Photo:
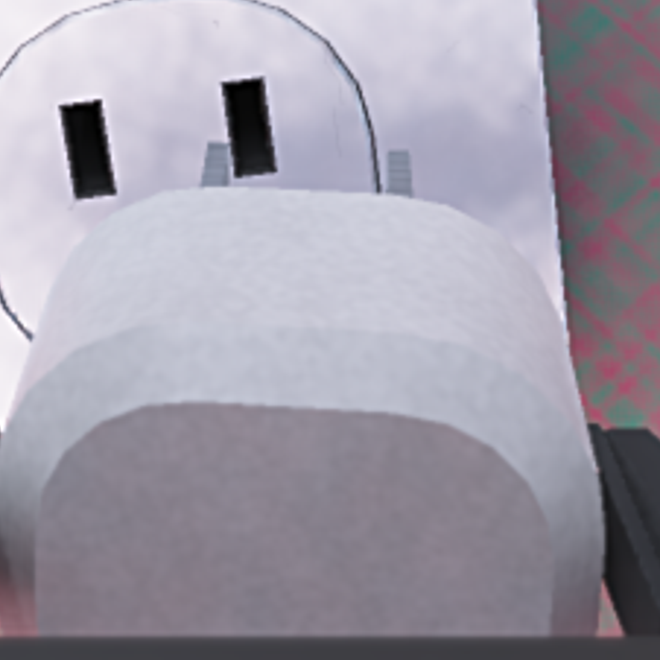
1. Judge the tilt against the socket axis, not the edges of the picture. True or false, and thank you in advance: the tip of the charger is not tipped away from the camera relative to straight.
False

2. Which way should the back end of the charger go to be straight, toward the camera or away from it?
Away from the camera, by 2°.

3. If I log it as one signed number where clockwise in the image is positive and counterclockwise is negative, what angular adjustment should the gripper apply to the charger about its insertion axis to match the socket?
-9°

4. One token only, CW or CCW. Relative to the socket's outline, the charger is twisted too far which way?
CW

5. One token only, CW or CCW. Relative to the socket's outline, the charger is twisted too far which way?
CW

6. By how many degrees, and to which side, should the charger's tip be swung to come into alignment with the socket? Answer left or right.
6 degrees, left

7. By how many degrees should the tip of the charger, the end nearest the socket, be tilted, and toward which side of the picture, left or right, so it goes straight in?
6° to the left

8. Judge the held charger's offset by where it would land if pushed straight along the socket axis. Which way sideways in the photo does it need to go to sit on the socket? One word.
left

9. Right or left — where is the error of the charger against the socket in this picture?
Right
